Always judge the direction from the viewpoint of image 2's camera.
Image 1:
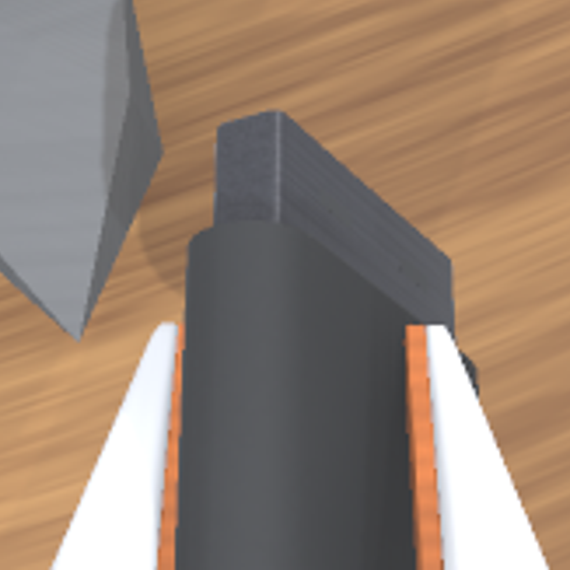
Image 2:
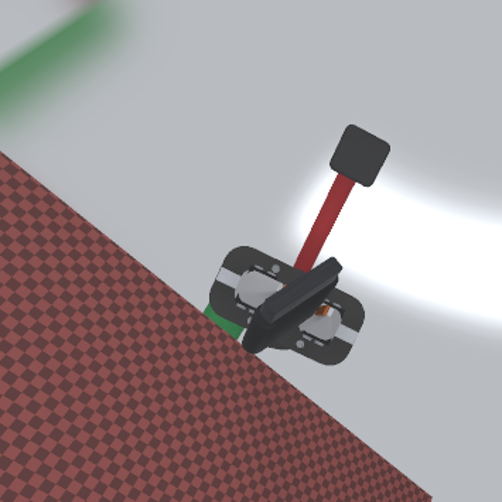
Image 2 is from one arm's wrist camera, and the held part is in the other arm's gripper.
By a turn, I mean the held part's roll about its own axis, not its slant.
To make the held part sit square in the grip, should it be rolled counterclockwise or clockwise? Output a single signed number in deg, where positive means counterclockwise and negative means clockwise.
+29
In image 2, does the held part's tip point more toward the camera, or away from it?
toward
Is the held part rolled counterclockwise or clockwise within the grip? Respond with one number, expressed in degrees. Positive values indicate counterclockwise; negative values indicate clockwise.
-29
